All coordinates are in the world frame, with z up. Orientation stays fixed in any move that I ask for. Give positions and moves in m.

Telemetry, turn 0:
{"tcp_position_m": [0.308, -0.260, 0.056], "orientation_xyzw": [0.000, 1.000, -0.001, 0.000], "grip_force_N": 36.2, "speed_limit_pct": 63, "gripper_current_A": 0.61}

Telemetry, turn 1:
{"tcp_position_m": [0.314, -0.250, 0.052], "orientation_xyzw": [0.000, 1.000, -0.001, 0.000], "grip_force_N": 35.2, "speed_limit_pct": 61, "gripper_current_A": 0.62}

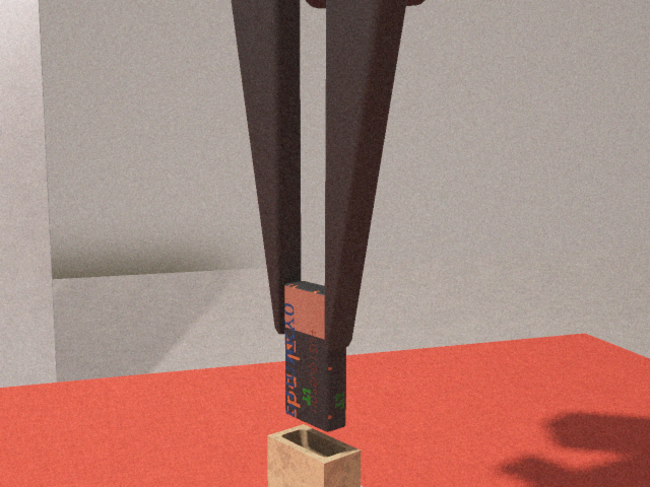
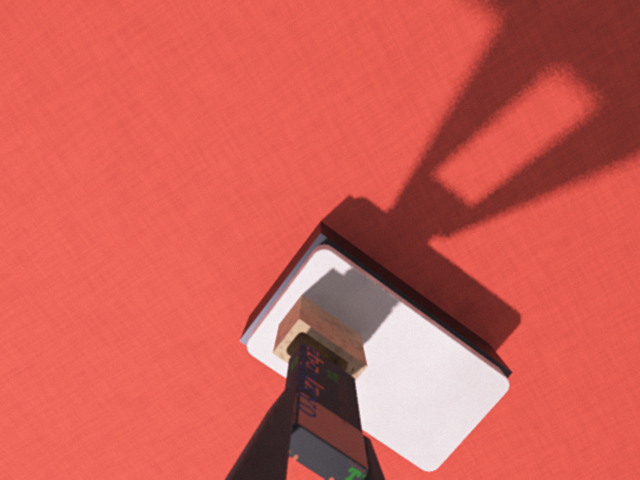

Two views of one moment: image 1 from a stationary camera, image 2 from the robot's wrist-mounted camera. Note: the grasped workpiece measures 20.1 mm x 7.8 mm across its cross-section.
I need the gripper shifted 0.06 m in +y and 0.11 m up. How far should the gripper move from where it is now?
[0.000, 0.060, 0.110]
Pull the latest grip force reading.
35.2 N
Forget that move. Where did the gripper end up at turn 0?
[0.308, -0.260, 0.056]
